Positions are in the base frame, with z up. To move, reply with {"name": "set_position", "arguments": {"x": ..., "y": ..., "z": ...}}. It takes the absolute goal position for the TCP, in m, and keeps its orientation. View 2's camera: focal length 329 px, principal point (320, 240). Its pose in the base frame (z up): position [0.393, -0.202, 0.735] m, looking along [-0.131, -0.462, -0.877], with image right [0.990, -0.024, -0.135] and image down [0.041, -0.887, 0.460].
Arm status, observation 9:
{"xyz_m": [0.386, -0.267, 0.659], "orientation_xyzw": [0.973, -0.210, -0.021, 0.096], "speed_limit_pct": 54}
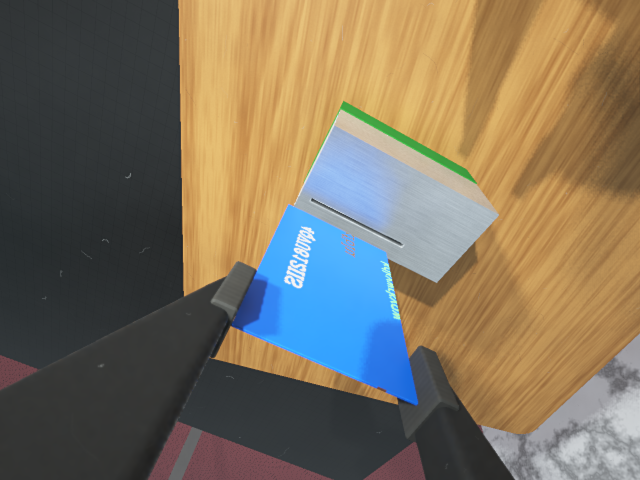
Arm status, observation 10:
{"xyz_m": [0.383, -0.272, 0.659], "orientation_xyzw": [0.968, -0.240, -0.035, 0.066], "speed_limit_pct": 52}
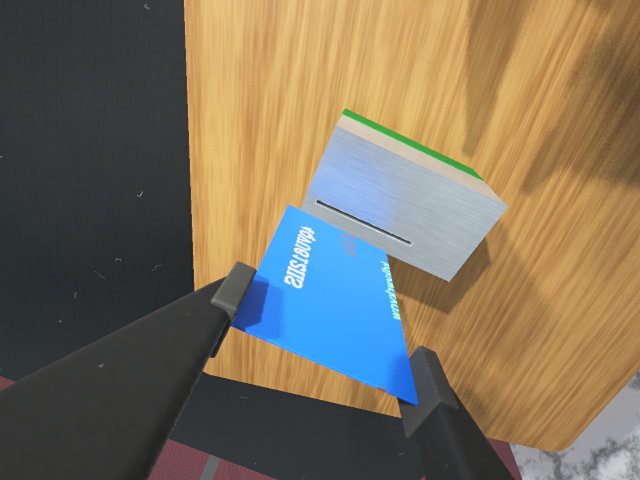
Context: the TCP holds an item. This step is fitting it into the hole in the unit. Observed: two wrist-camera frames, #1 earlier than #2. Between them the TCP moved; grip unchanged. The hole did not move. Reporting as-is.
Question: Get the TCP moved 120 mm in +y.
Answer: {"name": "set_position", "arguments": {"x": 0.383, "y": -0.152, "z": 0.659}}
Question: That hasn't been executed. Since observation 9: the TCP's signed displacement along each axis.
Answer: [-0.003, -0.005, 0.000]
